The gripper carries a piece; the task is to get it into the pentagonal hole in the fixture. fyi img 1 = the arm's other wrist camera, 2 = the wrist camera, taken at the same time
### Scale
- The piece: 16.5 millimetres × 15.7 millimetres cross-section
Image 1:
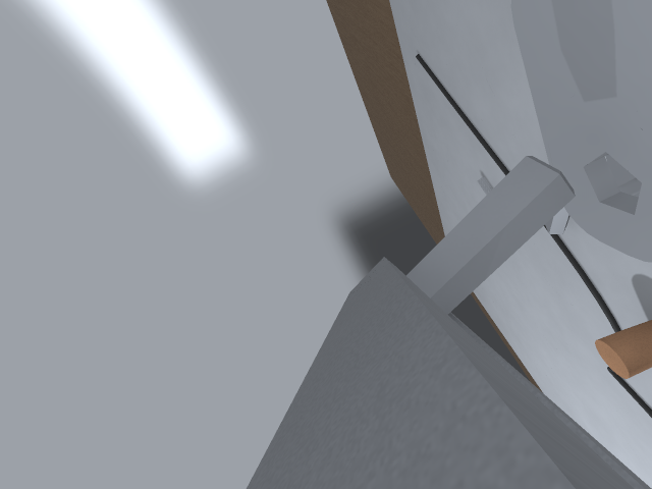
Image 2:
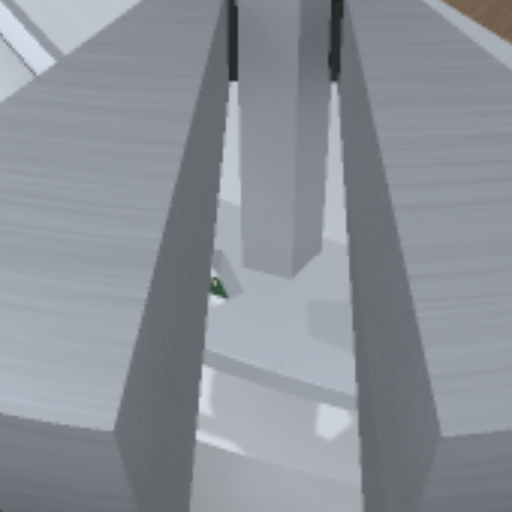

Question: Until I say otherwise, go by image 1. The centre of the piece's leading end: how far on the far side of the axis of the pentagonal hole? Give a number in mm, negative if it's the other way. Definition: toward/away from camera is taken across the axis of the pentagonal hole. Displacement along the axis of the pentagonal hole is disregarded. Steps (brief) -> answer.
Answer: Image 1: tip at x=549, y=173, pentagonal hole at x=611, y=184
Image 2: tip at x=278, y=253, pentagonal hole at x=199, y=274
Let g be the gap along the axis, d the offset away from image 1's camera, and s the offset downward in image 1
s ≈ -10.1 mm
In image 1 it looks 9.5 mm out along the axis: 0.86 g + 0.52 d + 0.02 s = 9.5
In image 2 it looks 11.8 mm across the axis (right is positive): -0.67 d - 0.74 s = 11.8
Solving: g = 15.2 mm, d = -6.5 mm
So: -6.5

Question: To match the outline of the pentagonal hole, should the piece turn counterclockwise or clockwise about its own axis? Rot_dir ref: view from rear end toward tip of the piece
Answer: Clockwise

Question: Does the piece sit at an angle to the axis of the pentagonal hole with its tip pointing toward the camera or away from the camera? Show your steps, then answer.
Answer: If it were straight, the piece would be seen about 64° from end-on
It's seen about 74° from end-on
Its rear end leans 74 - 64 = 10° away from the camera, so its tip points toward the camera
So: Toward

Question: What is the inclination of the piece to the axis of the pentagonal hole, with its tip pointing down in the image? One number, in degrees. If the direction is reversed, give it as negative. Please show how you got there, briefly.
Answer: Tip at x=549, y=173
30 mm back along its center line: x=468, y=252
If it were straight, that would be at x=448, y=224
The difference has a component of 33.6 px down in the image
At about 3.52 px/mm, that's 33.6 / 3.52 = 9.5 mm
Its rear end leans asin(9.5 / 30) = 18° that way, so its tip points up in the image
So: -18

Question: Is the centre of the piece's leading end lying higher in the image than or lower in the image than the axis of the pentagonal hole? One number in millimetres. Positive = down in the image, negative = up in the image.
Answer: -10.1

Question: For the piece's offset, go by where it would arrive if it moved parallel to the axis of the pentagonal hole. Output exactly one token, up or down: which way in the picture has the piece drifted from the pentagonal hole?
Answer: up
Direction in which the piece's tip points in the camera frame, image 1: [0.65, -0.73, -0.23]
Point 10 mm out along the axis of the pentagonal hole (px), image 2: x=215, y=248
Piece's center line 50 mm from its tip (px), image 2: x=281, y=55
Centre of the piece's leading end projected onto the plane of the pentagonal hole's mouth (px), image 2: x=251, y=293
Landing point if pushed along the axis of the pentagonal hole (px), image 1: x=604, y=145
